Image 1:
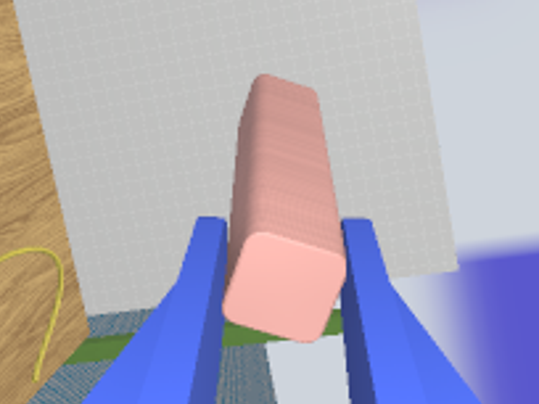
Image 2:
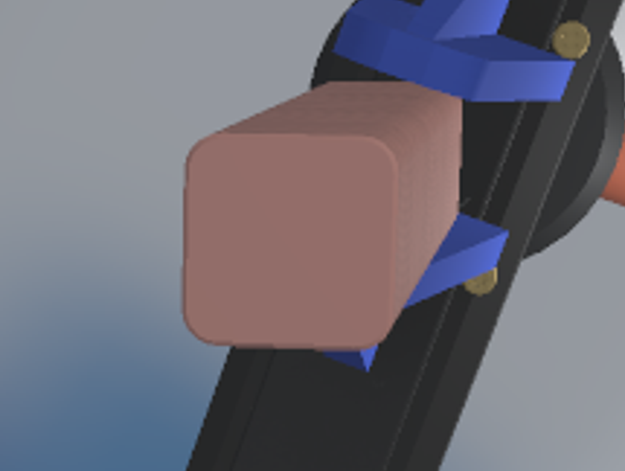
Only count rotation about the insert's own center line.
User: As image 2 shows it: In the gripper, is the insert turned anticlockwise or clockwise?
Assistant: Anticlockwise
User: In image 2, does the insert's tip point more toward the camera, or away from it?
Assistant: Toward
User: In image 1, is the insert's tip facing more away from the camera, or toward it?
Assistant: Away
